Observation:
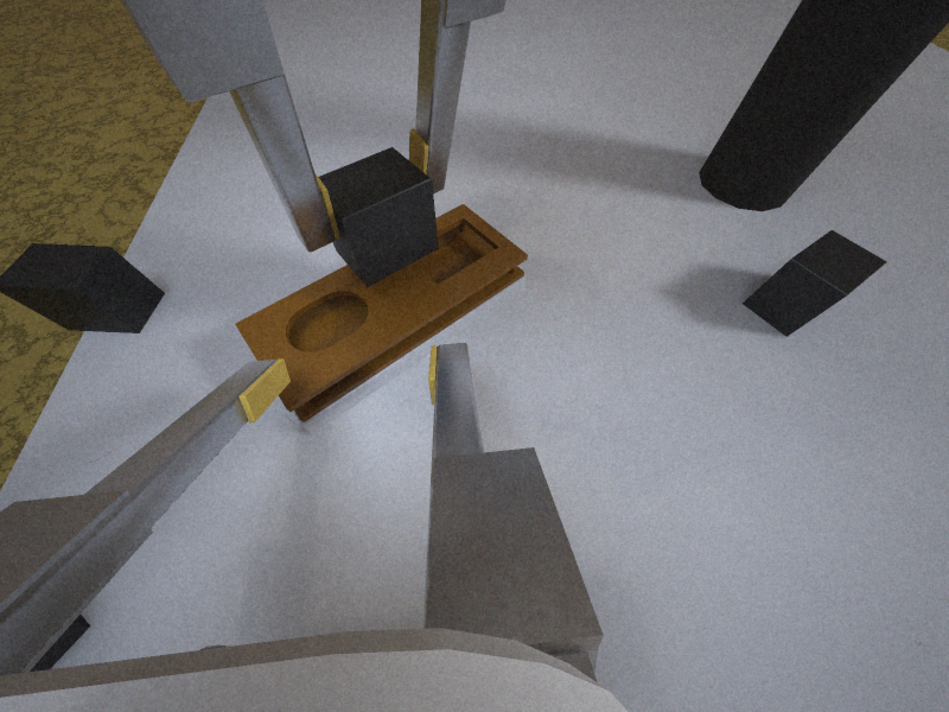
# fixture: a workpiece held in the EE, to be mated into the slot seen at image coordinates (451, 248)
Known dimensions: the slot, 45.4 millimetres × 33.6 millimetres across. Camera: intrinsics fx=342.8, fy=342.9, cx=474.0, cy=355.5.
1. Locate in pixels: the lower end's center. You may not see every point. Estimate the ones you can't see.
[388, 250]

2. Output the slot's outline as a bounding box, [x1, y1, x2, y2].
[403, 217, 499, 284]

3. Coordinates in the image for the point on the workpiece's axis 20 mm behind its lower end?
[379, 218]

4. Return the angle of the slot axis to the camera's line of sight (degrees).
47

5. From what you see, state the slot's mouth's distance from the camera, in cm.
21.2 cm

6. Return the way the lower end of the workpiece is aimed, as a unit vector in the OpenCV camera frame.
[-0.02, 0.50, 0.87]

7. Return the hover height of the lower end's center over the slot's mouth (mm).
14.7

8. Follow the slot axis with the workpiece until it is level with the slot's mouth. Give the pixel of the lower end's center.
[393, 270]

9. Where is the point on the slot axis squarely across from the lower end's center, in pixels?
[450, 228]

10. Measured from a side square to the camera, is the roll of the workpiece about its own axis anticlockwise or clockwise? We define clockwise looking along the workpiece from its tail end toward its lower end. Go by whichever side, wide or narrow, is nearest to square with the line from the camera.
anticlockwise

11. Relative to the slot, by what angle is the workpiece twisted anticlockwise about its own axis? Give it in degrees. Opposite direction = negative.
-1

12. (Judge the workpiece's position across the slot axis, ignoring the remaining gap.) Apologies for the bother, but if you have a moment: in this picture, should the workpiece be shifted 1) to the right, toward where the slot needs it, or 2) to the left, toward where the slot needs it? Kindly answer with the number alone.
1

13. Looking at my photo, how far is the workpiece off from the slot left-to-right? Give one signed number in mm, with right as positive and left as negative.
-34.7 mm

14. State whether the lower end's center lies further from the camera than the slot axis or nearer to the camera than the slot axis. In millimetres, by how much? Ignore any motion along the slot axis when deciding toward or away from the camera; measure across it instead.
11.7 mm nearer

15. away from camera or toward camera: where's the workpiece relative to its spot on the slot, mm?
toward camera, 11.7 mm

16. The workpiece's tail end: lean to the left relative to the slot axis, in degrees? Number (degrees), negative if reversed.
0
